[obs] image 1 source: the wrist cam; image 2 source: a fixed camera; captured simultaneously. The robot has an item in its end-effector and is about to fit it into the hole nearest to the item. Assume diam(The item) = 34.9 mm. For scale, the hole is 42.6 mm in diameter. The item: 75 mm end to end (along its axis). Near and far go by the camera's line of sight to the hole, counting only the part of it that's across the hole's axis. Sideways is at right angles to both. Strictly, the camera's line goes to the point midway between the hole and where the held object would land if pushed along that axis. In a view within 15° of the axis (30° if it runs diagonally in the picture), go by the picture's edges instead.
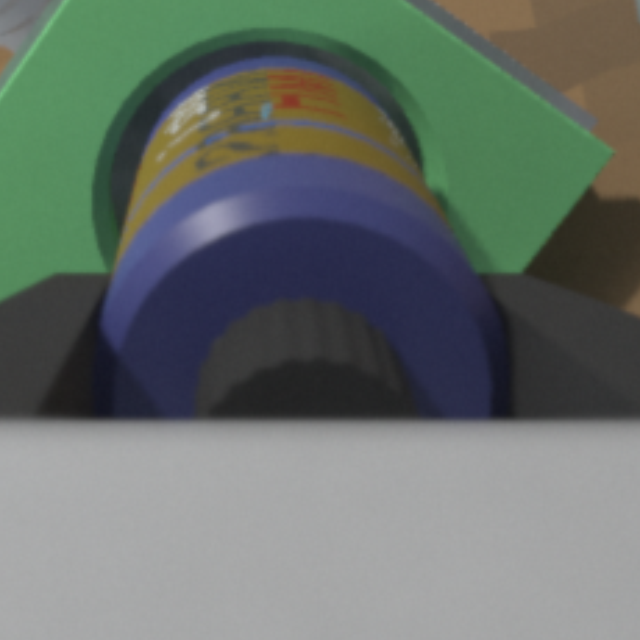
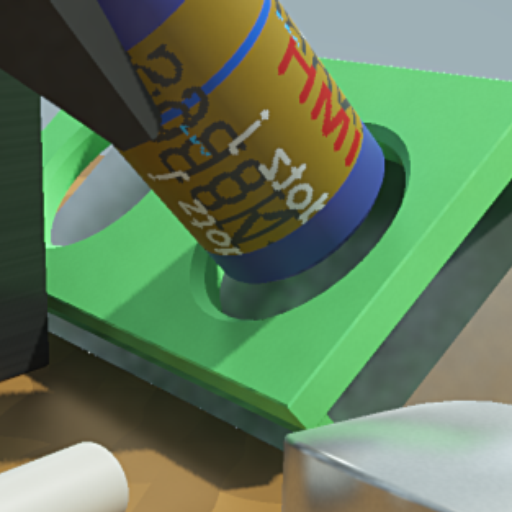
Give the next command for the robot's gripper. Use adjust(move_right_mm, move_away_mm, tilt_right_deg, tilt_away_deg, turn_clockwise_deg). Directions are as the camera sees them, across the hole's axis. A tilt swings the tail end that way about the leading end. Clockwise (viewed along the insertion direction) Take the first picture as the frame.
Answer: adjust(-0.9, 2.4, 0, -1, 0)
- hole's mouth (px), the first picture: (269, 204)
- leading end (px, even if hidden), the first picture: (274, 187)
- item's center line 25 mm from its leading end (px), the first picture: (282, 249)
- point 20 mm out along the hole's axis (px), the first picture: (276, 252)
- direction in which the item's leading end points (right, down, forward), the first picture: [0.01, -0.18, 0.98]
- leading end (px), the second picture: (304, 214)
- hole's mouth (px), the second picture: (295, 219)
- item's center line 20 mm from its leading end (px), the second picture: (241, 133)
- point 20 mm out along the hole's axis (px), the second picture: (233, 140)
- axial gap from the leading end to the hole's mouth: 0.9 mm
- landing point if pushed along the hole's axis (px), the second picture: (306, 217)
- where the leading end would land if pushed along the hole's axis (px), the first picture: (273, 185)
